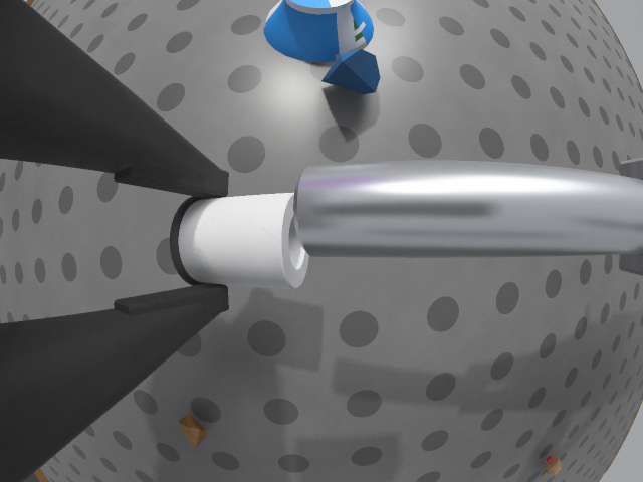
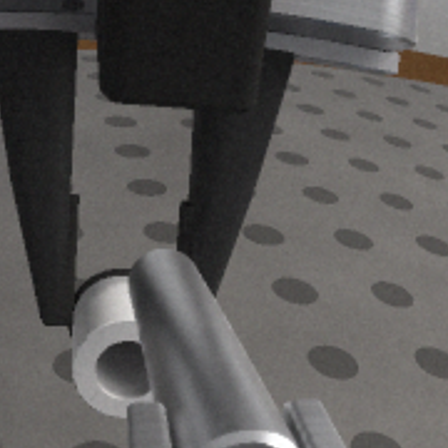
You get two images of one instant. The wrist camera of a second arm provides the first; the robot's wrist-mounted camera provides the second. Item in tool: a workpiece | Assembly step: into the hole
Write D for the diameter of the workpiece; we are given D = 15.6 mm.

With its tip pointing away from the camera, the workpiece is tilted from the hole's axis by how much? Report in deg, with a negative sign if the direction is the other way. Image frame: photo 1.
4.0
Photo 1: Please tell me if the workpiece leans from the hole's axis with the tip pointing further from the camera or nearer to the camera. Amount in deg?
4.0° further
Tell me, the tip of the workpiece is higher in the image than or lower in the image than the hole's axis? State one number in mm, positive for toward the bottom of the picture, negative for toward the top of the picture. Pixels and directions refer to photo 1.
-6.3
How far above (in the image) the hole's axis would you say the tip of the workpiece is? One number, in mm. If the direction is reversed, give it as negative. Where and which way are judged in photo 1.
6.3
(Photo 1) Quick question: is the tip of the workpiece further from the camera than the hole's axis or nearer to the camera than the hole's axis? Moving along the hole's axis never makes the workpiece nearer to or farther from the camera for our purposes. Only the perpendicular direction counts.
nearer
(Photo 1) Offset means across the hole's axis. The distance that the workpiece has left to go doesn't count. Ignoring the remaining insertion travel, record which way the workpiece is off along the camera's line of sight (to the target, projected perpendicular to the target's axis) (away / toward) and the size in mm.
Toward, 26.3 mm
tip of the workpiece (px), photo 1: [308, 211]
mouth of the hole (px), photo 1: [298, 240]
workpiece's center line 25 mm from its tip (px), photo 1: [457, 209]
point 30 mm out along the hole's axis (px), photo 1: [408, 240]
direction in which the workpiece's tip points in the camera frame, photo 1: [-0.96, 0.00, 0.28]
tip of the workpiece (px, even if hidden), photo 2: [163, 282]
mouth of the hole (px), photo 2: [127, 371]
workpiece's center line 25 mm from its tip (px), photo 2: [178, 318]
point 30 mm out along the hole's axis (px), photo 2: [135, 435]
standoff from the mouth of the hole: 10.0 mm
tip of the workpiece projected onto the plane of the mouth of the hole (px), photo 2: [158, 267]
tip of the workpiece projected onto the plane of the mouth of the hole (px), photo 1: [255, 213]
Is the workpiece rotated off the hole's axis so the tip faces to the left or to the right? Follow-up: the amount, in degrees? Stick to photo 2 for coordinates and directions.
1.1° left
